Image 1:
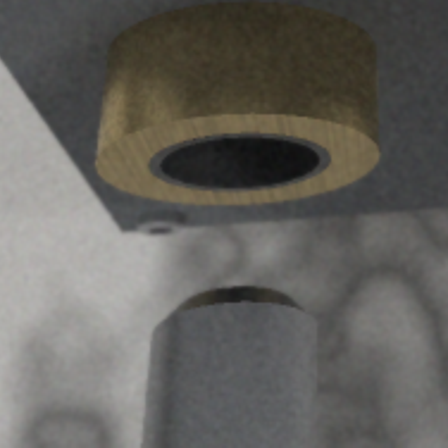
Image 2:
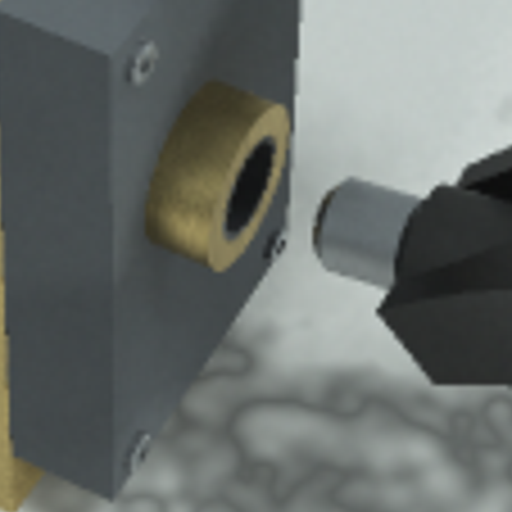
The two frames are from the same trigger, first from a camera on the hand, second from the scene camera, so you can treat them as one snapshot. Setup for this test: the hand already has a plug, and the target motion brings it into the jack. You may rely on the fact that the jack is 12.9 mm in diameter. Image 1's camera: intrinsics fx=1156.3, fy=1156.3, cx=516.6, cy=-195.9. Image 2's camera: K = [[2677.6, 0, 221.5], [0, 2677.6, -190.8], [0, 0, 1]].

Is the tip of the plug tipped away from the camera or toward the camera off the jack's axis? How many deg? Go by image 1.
away, 8°
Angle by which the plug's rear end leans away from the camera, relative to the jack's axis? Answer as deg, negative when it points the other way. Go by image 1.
-8
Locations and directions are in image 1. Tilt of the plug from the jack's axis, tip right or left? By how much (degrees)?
right, 1°
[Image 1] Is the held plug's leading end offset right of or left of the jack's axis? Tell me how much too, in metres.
0.0000 m
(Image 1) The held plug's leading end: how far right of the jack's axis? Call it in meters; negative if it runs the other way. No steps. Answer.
0.0000
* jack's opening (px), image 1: (241, 163)
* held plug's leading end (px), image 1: (236, 307)
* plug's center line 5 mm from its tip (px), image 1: (233, 376)
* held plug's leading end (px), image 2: (327, 220)
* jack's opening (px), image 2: (249, 188)
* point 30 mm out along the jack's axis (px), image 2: (461, 275)
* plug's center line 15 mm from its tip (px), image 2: (434, 252)
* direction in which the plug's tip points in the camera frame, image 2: [-0.88, -0.21, 0.42]
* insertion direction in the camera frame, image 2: [-0.88, -0.32, 0.34]
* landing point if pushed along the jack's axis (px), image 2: (249, 187)
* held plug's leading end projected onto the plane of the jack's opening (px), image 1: (241, 163)
